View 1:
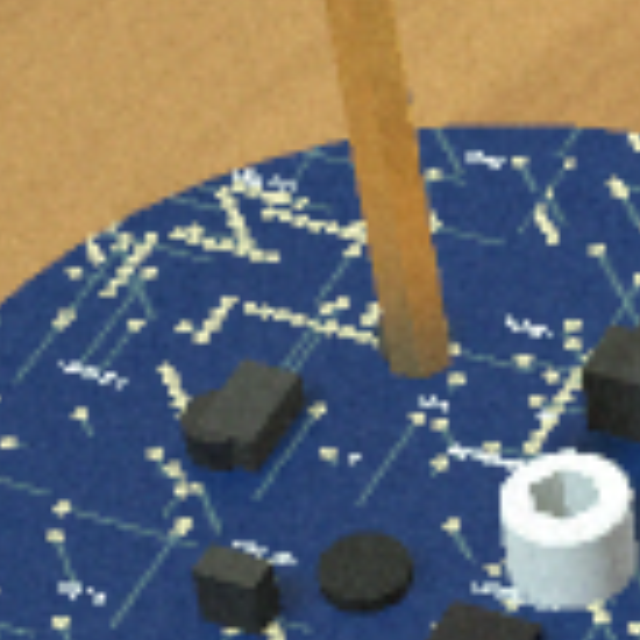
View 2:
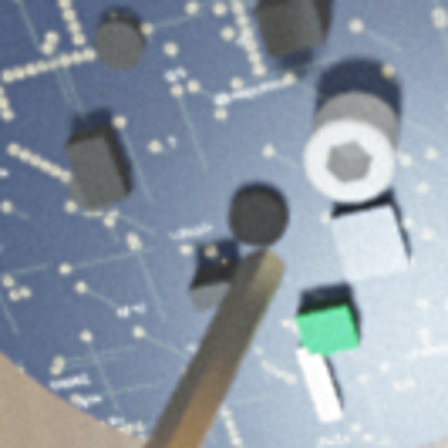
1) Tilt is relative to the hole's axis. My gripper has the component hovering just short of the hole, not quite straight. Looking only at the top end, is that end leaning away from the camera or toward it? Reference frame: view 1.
Away from the camera.

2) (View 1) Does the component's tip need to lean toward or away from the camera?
It needs to lean away from the camera.

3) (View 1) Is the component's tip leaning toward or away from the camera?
It's leaning toward the camera.

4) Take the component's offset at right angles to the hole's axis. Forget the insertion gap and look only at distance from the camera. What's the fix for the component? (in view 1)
Move it toward the camera.

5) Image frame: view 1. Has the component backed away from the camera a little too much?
Yes

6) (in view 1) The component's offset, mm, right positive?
-9 mm

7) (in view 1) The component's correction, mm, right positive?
9 mm
